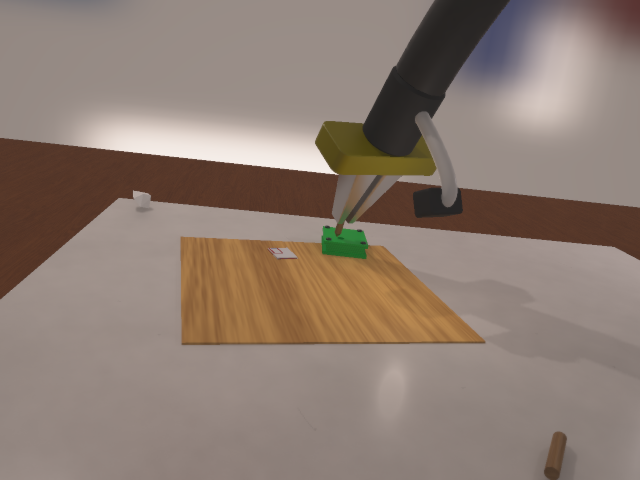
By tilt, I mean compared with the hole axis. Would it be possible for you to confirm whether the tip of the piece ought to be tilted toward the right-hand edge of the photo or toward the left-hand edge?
It ought to be tilted toward the right-hand edge.
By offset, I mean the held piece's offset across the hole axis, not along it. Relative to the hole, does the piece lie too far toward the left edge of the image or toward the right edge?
It lies too far toward the left edge.
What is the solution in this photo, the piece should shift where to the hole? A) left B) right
B
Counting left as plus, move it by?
-5.0 mm
